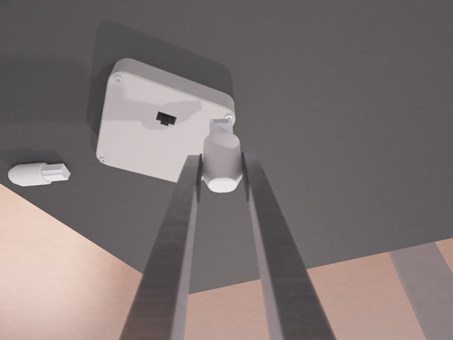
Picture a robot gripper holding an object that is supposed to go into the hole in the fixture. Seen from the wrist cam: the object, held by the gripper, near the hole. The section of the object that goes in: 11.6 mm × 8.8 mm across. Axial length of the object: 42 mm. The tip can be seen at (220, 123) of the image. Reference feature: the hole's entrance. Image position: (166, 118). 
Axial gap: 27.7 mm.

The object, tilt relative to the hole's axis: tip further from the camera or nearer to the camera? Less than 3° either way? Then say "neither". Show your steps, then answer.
If it were straight, the object would be seen about 37° from end-on
It's seen about 39° from end-on
Its rear end leans 39 - 37 = 2° further from the camera, so its tip points nearer to the camera
Answer: neither
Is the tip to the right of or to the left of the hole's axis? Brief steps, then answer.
Tip at (220, 123), hole at (166, 118)
Gap along the axis ≈ 27.7 mm
Pushed straight in, it lands at (220, 94)
Its miss has a component of 51.5 px to the right
Scale that way ≈ 1.66 px/mm
Offset = 51.5 / 1.66 = 31.0 mm
Answer: Right
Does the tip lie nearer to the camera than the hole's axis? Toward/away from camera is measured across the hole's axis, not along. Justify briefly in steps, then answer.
Tip at (220, 123), hole at (166, 118)
Gap along the axis ≈ 27.7 mm
Pushed straight in, it lands at (220, 94)
Its miss has a component of 29.9 px nearer to the camera
Scale that way ≈ 1.38 px/mm
Offset = 29.9 / 1.38 = 21.7 mm
Answer: Yes
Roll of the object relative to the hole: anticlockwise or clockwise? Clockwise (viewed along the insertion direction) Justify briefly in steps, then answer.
Across its tip, its midline runs from (209, 123) to (231, 123)
Matched to the hole, that would run from (210, 120) to (230, 126)
So it's rolled about 24° anticlockwise
Answer: Anticlockwise
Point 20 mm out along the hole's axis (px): (162, 139)
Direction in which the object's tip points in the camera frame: [-0.03, -0.75, 0.66]
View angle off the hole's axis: 37°
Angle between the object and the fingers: 21°
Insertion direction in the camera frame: [-0.03, -0.73, 0.69]
